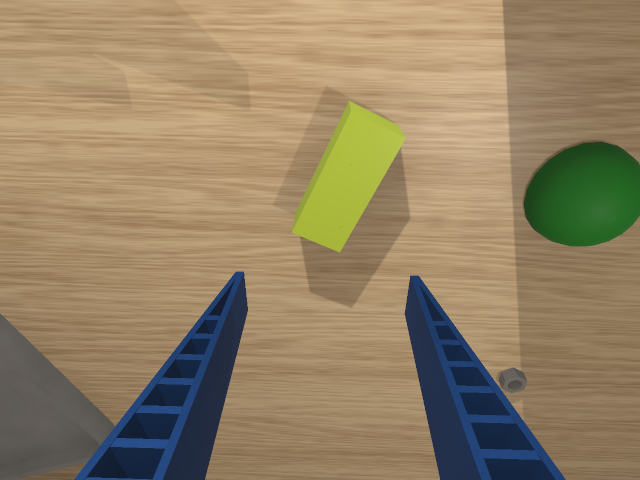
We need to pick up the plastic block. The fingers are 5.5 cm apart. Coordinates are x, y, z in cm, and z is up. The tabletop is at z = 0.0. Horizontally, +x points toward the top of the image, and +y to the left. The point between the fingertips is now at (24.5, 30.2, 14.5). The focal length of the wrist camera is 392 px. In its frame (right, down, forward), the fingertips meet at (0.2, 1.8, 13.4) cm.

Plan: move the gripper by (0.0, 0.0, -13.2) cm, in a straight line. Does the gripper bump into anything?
Yes.

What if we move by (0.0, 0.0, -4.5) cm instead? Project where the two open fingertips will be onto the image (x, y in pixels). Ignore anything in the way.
(265, 229) and (390, 231)

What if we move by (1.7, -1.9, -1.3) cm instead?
(301, 229) and (460, 232)

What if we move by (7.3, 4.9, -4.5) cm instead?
(112, 43) and (267, 45)

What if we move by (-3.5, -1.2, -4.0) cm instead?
(295, 299) and (411, 301)
